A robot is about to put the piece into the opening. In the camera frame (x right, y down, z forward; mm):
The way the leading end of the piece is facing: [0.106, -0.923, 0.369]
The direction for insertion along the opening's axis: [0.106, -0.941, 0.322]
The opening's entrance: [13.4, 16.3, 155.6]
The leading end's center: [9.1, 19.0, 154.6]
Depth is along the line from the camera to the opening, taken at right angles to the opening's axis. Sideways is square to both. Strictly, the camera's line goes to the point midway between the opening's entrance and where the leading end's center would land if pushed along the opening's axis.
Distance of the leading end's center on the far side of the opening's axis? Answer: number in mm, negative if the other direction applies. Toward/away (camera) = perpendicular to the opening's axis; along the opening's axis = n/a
-0.3
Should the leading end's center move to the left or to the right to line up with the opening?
Right
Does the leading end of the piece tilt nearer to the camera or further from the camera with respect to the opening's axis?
Further
